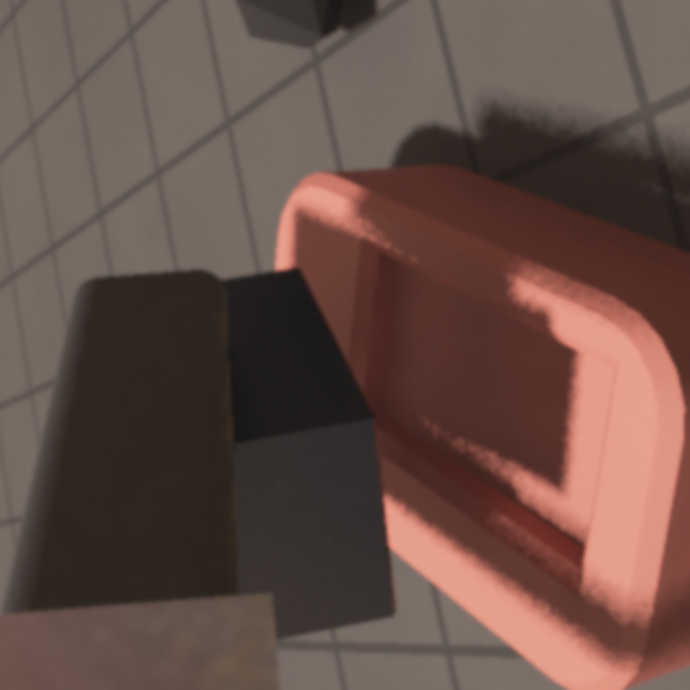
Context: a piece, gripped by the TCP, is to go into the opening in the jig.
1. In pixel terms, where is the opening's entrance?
[459, 398]

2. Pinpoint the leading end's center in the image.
[343, 422]

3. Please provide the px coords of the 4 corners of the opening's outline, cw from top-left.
[367, 252], [602, 371], [570, 573], [349, 418]

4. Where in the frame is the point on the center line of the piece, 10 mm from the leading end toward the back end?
[264, 436]

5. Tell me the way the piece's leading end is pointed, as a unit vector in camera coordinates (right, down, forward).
[0.98, -0.16, 0.09]

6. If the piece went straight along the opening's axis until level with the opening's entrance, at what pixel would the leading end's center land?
[452, 401]

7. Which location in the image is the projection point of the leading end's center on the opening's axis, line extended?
[350, 418]

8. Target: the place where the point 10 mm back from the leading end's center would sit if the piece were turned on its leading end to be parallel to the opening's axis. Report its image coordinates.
[275, 435]

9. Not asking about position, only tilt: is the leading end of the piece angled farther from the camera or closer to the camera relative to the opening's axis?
Closer

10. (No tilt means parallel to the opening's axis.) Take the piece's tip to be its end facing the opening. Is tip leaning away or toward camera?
toward

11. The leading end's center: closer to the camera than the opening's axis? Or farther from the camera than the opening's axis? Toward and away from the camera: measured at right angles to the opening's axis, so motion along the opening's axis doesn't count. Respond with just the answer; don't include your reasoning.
Farther
